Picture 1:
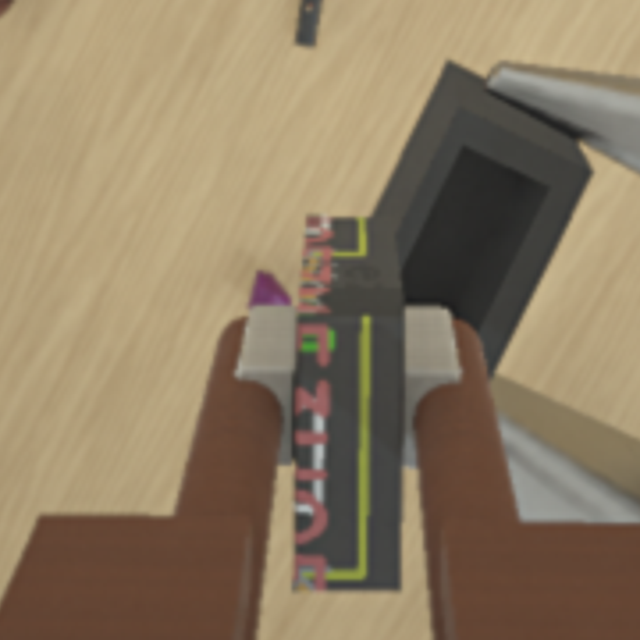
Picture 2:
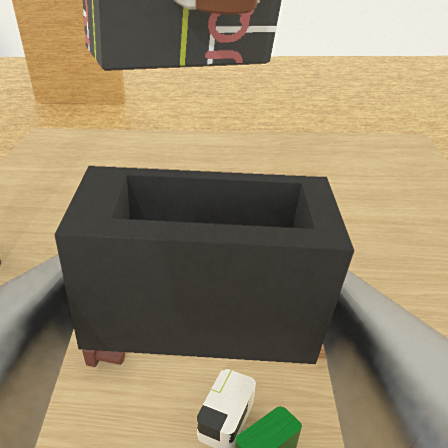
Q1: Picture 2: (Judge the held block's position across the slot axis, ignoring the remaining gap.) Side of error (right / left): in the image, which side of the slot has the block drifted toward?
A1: Left
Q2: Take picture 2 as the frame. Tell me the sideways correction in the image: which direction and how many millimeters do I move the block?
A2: Right, 8 mm
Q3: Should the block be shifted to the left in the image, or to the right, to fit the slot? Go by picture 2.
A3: It should be shifted to the right.
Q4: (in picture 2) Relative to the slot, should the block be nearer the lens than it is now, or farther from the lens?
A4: Nearer
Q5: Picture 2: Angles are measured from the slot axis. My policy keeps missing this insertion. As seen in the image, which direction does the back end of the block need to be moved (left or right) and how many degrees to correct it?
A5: Left, 3 degrees
